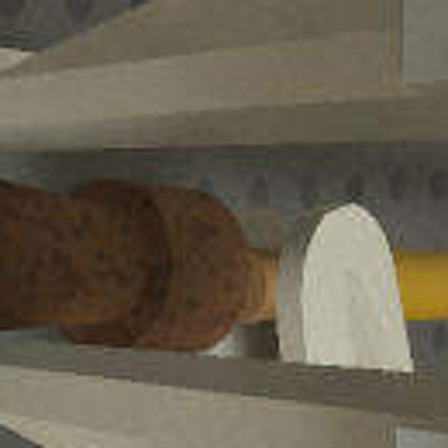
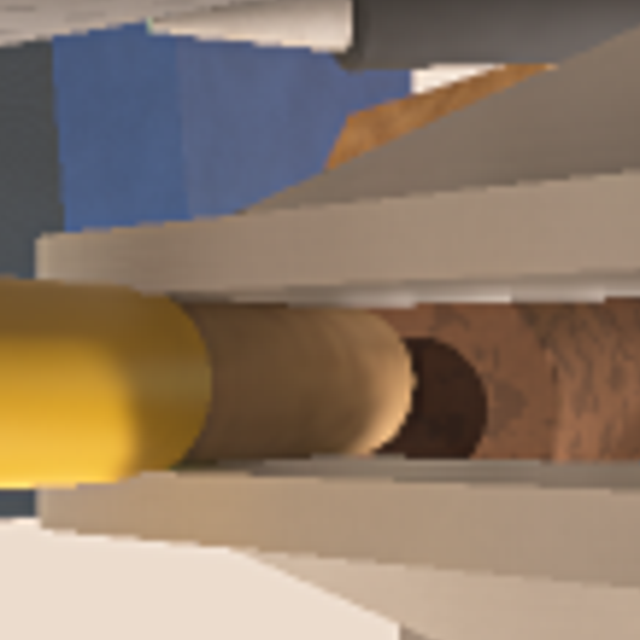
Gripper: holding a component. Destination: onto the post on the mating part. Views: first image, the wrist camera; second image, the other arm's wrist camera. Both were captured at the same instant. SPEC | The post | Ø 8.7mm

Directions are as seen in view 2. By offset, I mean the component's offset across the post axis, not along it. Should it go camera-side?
Yes.
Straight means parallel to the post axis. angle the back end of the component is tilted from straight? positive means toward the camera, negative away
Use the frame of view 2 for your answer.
-3.0°
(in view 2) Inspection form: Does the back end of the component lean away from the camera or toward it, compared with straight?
The back end leans 3.0° away from the camera.
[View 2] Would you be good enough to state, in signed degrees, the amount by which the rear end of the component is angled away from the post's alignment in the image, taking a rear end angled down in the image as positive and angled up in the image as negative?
-5.2°
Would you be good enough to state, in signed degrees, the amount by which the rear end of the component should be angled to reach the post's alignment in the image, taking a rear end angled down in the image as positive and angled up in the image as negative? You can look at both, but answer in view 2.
+5.2°
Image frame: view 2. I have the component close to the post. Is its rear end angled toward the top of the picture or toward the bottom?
Top
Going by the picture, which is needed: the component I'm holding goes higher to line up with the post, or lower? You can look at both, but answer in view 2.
higher
